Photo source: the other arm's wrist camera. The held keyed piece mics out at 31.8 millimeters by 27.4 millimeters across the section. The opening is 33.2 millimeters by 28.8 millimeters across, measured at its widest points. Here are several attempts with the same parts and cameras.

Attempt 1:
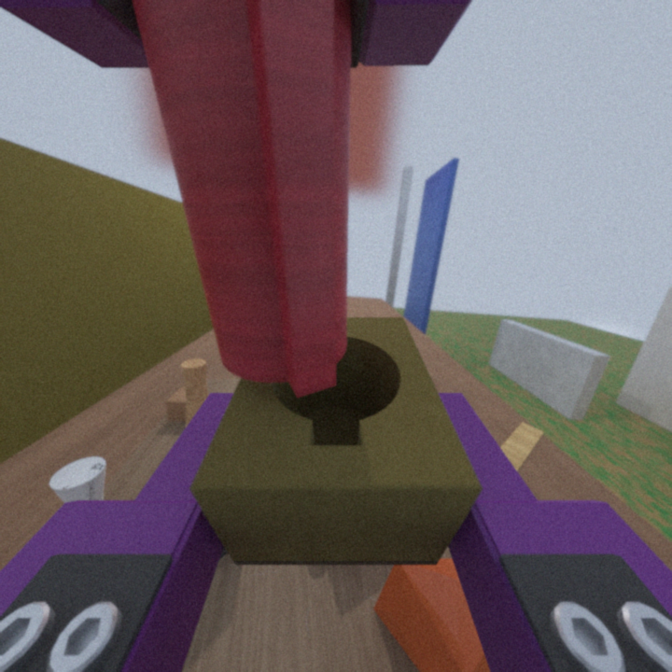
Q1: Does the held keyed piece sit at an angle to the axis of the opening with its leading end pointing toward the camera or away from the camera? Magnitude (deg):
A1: 6° toward
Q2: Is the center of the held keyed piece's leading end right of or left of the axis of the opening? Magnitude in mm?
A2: 11 mm left
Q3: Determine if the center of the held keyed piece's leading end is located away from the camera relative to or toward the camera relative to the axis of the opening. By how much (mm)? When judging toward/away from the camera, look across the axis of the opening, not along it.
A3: 5 mm away
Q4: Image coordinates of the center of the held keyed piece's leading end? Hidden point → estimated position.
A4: (286, 345)

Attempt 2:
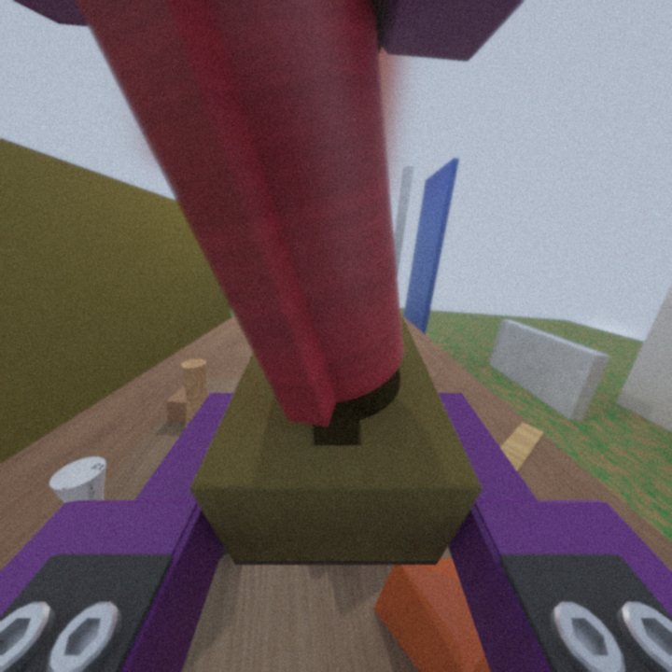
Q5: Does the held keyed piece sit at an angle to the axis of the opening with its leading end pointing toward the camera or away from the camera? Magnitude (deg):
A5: 1° away
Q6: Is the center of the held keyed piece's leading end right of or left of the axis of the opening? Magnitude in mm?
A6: 0 mm
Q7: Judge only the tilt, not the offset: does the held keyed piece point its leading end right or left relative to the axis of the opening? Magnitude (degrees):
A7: 12° right
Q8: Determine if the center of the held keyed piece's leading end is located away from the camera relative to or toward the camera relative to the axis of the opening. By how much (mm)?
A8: 0 mm
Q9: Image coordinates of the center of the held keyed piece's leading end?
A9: (338, 352)

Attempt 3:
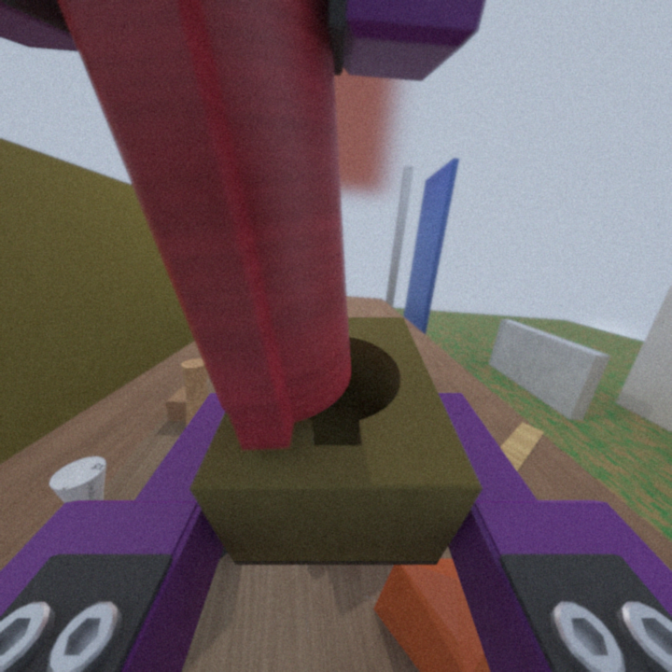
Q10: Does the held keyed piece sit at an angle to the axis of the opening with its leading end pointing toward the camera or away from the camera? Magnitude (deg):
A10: 4° toward
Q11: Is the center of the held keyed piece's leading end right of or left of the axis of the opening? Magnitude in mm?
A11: 11 mm left
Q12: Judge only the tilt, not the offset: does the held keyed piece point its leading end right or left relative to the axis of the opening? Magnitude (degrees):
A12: 4° right
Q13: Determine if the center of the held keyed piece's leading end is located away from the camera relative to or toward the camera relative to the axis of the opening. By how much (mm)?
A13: 2 mm toward
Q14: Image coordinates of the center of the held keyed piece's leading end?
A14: (286, 374)

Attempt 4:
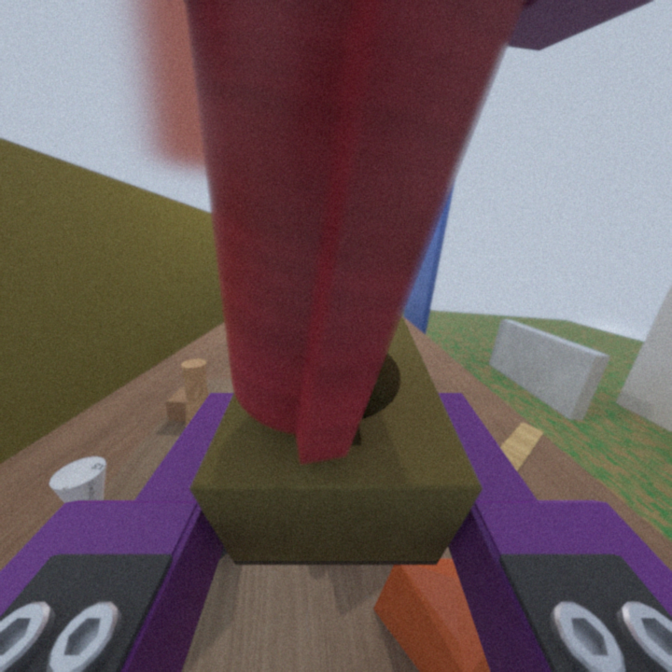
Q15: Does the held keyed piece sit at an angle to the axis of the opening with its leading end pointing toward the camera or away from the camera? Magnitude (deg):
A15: 6° away
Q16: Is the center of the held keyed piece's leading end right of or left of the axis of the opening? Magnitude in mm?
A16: 7 mm left
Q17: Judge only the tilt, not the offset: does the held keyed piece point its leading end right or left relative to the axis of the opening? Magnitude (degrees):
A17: 9° left
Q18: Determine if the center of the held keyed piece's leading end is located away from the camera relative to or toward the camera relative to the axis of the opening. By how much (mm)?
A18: 4 mm toward
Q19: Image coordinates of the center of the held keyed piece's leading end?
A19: (304, 371)

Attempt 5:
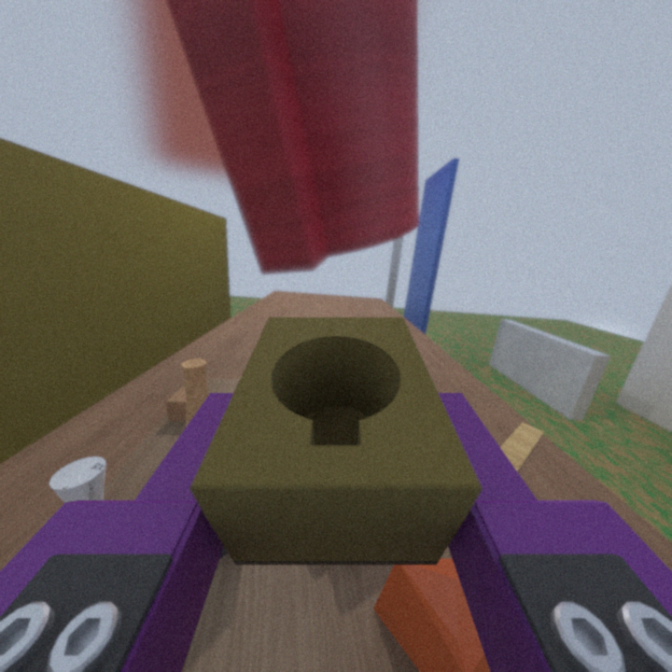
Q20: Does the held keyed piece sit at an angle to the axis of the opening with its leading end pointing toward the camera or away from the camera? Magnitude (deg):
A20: 1° toward
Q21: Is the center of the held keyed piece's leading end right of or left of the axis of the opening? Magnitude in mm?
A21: 0 mm
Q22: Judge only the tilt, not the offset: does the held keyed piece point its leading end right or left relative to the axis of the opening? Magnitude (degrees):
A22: 10° right
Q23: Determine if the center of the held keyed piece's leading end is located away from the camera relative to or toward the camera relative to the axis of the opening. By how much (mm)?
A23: 2 mm away
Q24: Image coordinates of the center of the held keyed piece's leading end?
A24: (335, 234)

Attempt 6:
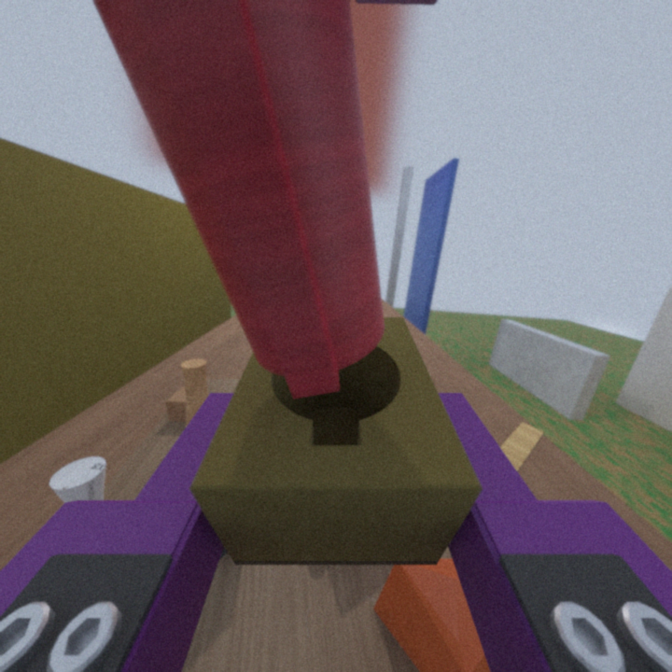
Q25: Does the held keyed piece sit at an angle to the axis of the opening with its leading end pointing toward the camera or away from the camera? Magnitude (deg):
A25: 1° toward
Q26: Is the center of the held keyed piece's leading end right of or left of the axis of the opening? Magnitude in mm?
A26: 4 mm left
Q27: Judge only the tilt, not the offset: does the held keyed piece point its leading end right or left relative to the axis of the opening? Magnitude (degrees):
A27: 11° right
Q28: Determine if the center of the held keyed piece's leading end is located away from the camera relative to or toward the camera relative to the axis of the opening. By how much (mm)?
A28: 2 mm away
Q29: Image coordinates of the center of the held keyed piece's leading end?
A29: (318, 332)
